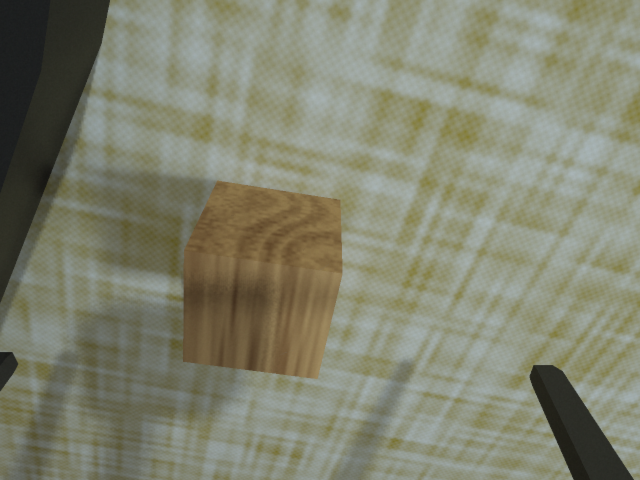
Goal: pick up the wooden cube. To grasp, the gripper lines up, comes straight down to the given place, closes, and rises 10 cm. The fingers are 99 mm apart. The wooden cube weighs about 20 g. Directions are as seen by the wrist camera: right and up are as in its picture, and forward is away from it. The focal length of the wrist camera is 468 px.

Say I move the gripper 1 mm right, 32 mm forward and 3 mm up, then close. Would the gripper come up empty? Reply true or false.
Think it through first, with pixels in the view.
Open fingertips: (99, 315) and (480, 323)
Their height above the table: 18 mm
Way in: clear.
The fingers overlap it by 14 mm from their tips.
Width at the pads: 31 mm
Once gripped, the pads press on it head-on.
Weight: about 20 g
Center of mass: (265, 276), 14 mm horizontally from the middle of where it's gripped
The pads can hold that.
Answer: false

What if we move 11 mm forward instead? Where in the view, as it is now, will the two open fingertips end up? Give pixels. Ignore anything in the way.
(48, 345) and (508, 356)

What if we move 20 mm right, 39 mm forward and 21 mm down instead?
(180, 399) and (541, 408)

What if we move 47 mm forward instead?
(118, 316) and (458, 324)

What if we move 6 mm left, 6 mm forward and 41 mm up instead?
(5, 153) and (489, 162)
